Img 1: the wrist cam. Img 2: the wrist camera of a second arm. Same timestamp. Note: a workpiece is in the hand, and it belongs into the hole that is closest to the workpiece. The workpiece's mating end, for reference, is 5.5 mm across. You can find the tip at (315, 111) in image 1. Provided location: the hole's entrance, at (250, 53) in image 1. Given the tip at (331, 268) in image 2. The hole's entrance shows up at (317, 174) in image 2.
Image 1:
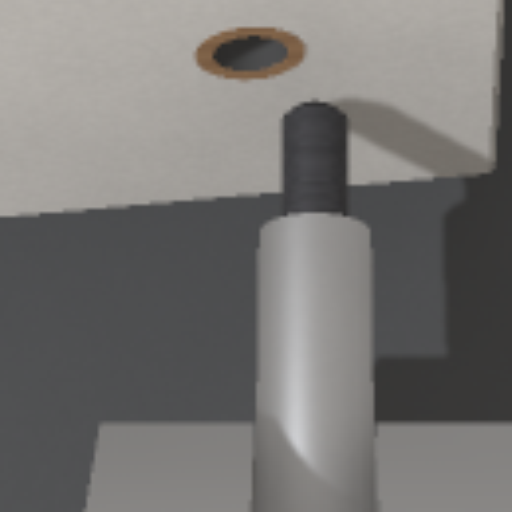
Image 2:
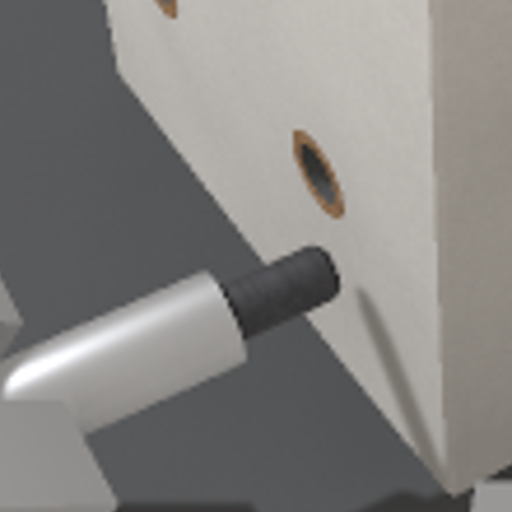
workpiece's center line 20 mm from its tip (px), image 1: (315, 341)
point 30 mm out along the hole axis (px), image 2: (24, 322)
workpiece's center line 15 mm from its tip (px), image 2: (184, 334)
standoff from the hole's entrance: 2.0 mm
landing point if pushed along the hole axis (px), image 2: (349, 258)
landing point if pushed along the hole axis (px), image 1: (313, 90)
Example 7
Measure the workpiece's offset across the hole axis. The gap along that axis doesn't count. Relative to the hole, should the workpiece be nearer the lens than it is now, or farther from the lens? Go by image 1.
Nearer
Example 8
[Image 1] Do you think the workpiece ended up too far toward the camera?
No
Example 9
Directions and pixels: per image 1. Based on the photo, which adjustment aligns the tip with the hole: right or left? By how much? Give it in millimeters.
4.9 mm left
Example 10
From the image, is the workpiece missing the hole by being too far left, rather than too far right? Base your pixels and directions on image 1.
No
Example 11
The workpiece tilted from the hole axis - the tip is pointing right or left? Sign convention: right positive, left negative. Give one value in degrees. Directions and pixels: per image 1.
4
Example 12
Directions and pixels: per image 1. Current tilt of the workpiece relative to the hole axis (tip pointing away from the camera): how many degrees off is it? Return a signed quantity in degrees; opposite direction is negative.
0
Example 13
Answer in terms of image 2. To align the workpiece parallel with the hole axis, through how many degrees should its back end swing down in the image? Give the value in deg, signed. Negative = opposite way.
3
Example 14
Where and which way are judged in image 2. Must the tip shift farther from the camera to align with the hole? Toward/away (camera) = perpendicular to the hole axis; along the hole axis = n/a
no
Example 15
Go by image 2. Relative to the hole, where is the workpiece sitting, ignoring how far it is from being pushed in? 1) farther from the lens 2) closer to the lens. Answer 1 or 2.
1
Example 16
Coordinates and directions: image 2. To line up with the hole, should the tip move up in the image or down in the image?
up
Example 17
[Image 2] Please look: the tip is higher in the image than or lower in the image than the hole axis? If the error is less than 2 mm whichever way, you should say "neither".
lower
